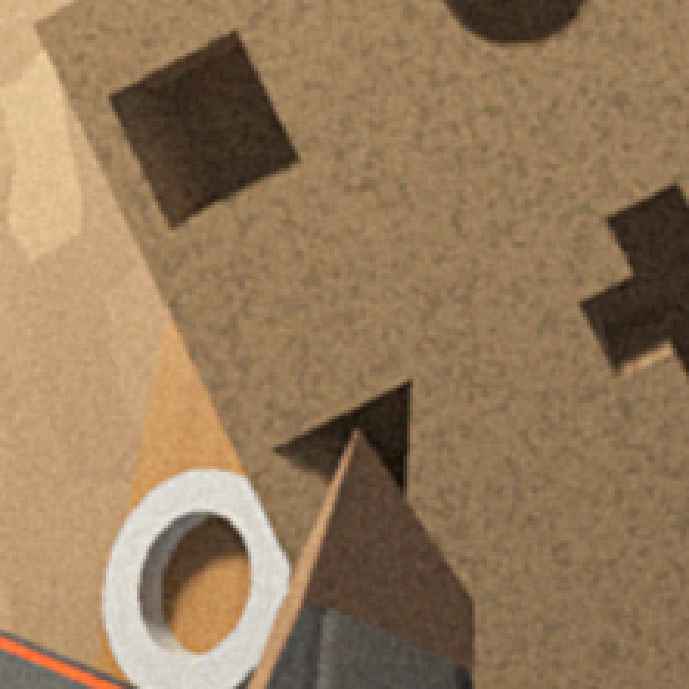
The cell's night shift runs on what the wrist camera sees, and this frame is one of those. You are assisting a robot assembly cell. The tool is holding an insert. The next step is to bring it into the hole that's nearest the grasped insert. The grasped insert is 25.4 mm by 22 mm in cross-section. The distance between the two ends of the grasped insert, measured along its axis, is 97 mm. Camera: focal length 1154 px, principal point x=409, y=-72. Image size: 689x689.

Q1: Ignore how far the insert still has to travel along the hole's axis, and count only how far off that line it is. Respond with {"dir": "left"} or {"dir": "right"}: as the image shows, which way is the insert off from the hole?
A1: {"dir": "right"}

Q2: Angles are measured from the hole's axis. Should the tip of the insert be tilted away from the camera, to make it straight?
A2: No

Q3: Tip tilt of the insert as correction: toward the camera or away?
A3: As correction, the tip should be tilted 3° toward the camera.

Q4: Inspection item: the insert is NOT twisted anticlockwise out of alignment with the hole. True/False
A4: False

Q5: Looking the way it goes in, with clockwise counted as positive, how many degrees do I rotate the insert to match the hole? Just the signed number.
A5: +39

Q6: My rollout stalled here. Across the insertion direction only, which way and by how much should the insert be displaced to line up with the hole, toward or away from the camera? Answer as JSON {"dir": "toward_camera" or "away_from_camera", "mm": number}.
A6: {"dir": "away_from_camera", "mm": 5.6}
